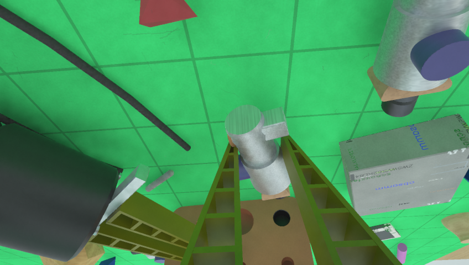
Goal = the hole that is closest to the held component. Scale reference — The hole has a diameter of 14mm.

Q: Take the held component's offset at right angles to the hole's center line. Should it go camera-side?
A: No.

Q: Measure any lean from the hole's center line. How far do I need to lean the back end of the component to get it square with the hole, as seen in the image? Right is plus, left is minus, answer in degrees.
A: 10.4°
